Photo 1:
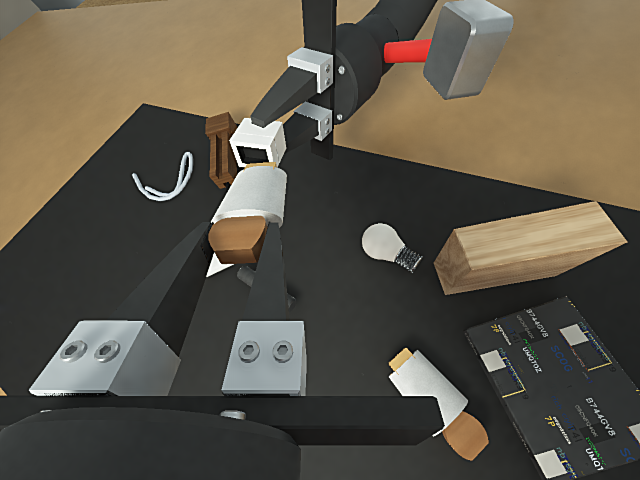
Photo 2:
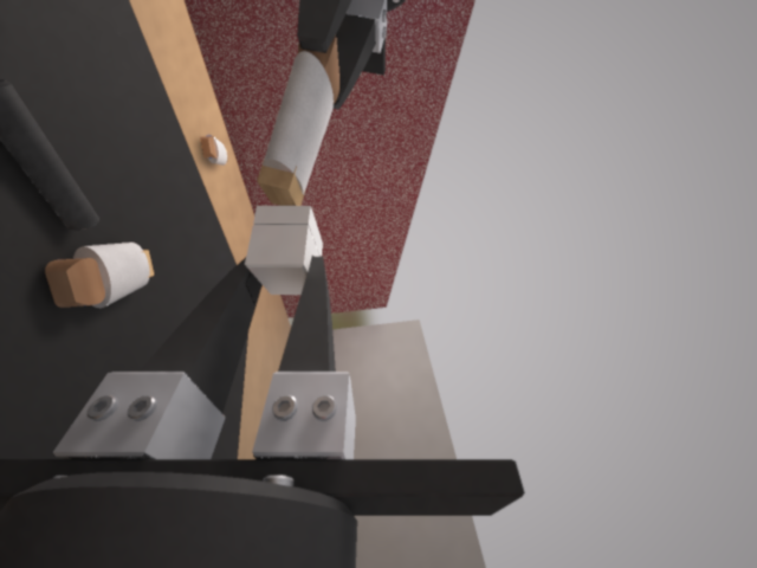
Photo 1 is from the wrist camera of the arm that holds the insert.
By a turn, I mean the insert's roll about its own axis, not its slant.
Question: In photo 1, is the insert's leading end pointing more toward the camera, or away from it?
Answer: away

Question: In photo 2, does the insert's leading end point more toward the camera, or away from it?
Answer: toward
